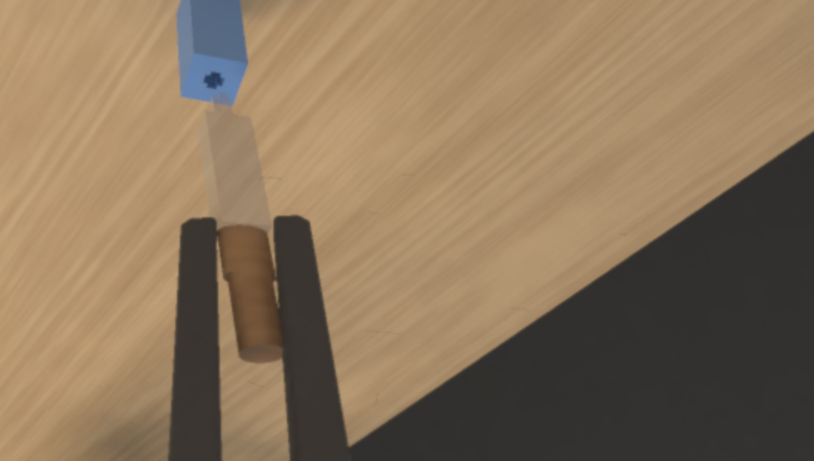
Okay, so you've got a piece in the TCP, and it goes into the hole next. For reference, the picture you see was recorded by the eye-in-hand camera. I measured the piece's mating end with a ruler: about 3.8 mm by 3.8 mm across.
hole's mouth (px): (213, 80)
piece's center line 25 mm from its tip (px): (235, 189)

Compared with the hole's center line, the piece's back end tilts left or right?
right

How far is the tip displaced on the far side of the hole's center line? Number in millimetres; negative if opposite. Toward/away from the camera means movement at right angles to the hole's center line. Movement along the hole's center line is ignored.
-0.5

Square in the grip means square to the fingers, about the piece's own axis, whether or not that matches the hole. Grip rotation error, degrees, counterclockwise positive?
-17.5°

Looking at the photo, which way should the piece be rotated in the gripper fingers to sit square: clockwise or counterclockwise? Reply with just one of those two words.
counterclockwise

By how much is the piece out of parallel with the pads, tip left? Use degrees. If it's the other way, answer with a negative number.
+5.5

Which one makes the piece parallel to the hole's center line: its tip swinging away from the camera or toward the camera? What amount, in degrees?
3.4 degrees away

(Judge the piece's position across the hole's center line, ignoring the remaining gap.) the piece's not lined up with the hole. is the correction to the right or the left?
to the left

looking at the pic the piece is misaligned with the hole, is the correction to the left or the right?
to the left
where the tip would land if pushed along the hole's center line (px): (218, 78)
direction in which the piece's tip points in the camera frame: [-0.12, -0.80, 0.58]

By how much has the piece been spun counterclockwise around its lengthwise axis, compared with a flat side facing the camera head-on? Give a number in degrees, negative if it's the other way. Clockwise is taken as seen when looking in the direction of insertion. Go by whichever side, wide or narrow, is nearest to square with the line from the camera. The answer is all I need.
-23.6
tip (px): (219, 98)
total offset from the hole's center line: 1.0 mm
